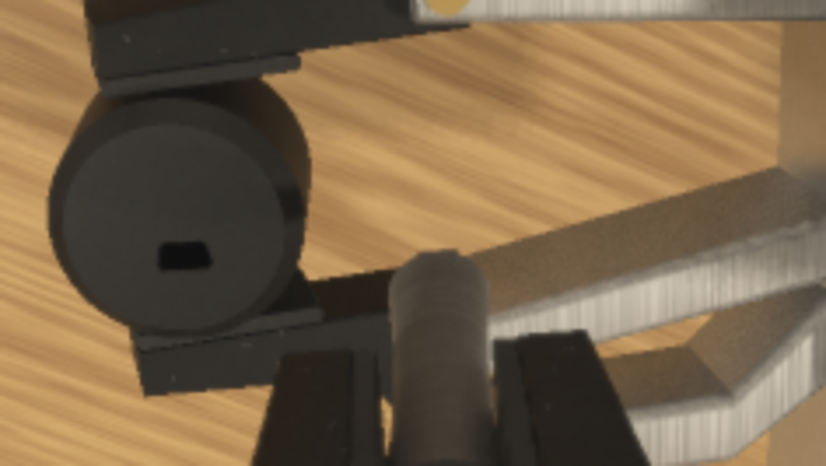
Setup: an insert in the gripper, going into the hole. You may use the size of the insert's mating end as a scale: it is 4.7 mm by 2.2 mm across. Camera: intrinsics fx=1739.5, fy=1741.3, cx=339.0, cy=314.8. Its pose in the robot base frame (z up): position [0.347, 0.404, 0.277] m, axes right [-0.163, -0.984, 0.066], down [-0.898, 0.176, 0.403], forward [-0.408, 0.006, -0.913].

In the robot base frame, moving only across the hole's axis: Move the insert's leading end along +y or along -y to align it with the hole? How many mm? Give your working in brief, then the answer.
Move right ≈ -24.1 mm, along [-0.27, -0.96, 0.09]
Move to the far side ≈ 5.3 mm, along [-0.96, 0.27, -0.04]
y: -24.1 × -0.96 + 5.3 × 0.27 = 24.6 mm
=> 24.6 mm +y

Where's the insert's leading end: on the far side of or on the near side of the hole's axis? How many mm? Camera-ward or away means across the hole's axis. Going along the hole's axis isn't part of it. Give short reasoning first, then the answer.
Tip at (438, 258), hole at (183, 256)
Gap along the axis ≈ 5.5 mm
Pushed straight in, it lands at (436, 235)
Its miss has a component of 50.1 px to the near side
Scale that way ≈ 9.5 px/mm
Offset = 50.1 / 9.5 = 5.3 mm
=> 5.3 mm to the near side

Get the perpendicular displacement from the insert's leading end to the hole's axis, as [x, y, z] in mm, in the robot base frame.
[1.5, 24.5, -2.4]

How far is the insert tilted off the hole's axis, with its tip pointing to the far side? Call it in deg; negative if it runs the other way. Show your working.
If it were straight, the insert would be seen about 24° from end-on
It's seen about 21° from end-on
Its rear end leans 24 - 21 = 3° to the near side, so its tip points to the far side
=> 3

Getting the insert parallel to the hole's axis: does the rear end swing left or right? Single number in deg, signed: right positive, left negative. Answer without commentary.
1

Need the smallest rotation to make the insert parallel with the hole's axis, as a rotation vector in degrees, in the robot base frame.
[0, -3, 0]

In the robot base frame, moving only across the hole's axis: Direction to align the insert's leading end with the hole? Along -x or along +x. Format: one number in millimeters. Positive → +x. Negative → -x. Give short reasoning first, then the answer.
Move right ≈ -24.1 mm, along [-0.27, -0.96, 0.09]
Move to the far side ≈ 5.3 mm, along [-0.96, 0.27, -0.04]
x: -24.1 × -0.27 + 5.3 × -0.96 = 1.4 mm
=> 1.4

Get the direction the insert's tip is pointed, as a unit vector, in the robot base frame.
[-0.04, -0.10, -0.99]

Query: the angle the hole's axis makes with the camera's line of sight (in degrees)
25

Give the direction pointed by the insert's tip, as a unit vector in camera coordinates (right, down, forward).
[0.04, -0.39, 0.92]

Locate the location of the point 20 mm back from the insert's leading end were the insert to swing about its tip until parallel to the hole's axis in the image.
(443, 355)
